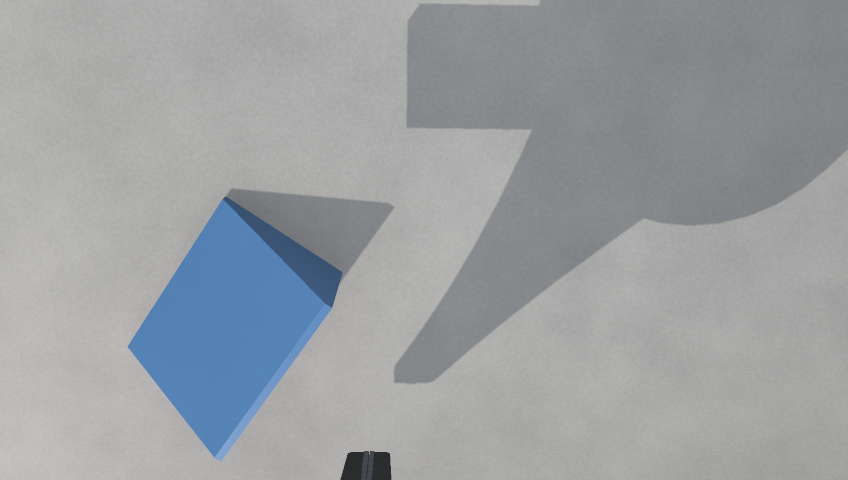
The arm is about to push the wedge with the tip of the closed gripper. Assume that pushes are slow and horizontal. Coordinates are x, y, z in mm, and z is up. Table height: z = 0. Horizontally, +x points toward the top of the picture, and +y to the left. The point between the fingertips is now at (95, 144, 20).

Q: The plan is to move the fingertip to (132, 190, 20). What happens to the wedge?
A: It slides, and turns clockwise by about 50° (seen from above).

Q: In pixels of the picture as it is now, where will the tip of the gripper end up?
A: (179, 331)

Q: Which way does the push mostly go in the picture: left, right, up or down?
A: left

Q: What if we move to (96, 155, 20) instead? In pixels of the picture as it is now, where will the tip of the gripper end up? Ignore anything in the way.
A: (326, 452)

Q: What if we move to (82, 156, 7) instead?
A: (330, 469)

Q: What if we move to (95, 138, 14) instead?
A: (391, 445)

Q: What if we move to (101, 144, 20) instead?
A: (368, 436)
